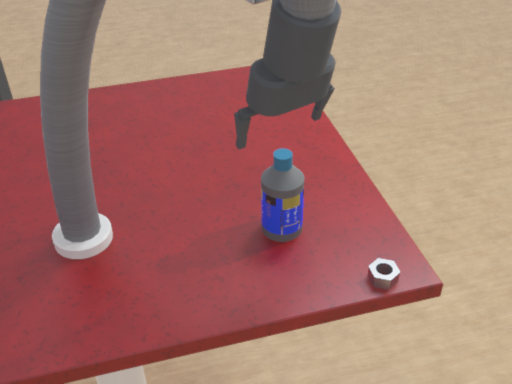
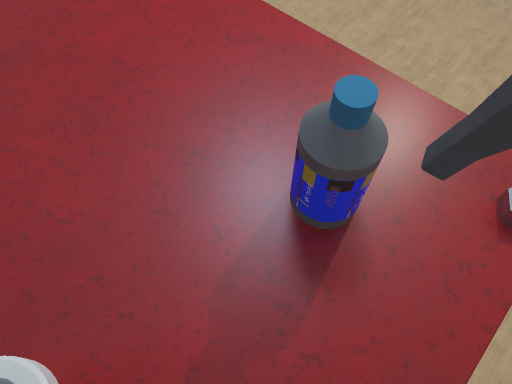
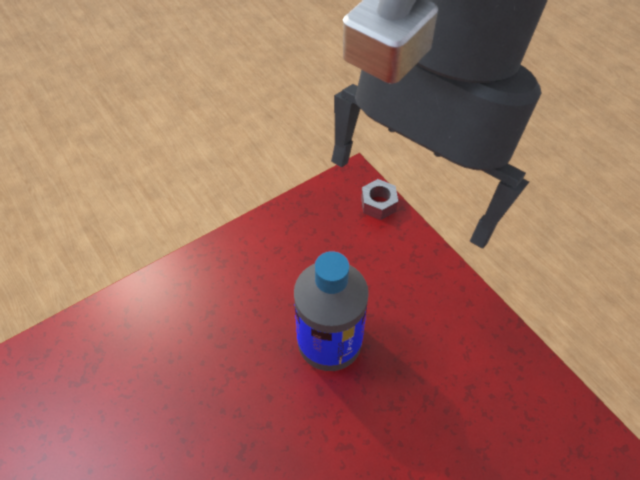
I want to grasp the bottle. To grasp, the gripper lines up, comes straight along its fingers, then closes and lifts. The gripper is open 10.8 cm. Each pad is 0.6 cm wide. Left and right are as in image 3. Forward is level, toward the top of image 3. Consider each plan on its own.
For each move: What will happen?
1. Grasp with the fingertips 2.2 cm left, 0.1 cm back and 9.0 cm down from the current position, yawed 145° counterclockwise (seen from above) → The fingers miss it, and close on air.
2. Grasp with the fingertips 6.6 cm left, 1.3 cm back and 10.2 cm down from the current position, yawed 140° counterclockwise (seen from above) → It slips out of the fingers as they lift.
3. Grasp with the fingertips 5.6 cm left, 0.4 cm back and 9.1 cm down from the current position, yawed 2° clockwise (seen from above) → It's held firmly, and lifts cleanly.
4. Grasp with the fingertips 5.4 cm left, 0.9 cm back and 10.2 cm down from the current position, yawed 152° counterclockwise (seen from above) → It's held firmly, and lifts cleanly.
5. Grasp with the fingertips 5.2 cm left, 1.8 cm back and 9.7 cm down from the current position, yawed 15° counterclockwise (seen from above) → It's held firmly, and lifts cleanly.
